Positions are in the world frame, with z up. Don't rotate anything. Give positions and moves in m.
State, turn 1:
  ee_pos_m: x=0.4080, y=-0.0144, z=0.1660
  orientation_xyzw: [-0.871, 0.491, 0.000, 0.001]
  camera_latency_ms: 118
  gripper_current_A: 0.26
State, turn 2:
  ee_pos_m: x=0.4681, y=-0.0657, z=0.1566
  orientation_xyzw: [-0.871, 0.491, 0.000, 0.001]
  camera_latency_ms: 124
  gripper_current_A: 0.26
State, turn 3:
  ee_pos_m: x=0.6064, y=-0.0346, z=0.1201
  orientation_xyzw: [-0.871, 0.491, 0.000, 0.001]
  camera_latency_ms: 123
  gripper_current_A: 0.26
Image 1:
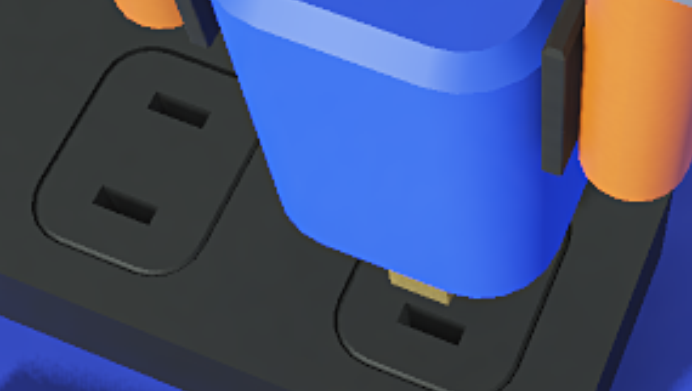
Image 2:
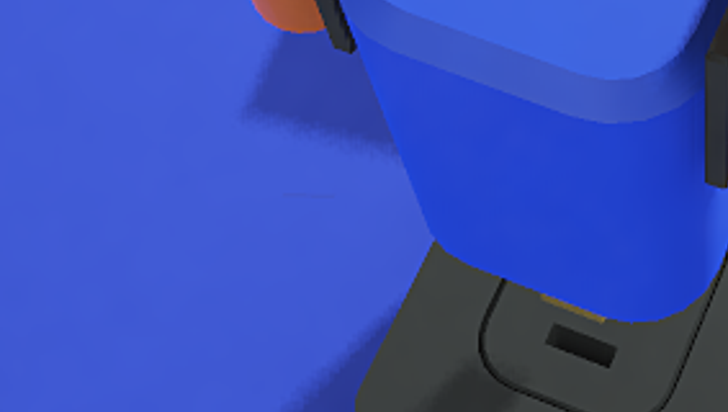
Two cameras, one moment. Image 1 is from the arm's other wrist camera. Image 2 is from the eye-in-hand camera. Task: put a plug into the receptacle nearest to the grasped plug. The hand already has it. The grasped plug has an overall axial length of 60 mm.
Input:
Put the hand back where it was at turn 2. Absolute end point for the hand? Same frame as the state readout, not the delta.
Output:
x=0.4681, y=-0.0657, z=0.1566

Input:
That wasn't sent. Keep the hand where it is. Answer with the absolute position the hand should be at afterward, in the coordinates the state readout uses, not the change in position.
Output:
x=0.6064, y=-0.0346, z=0.1201

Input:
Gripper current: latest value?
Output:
0.26 A
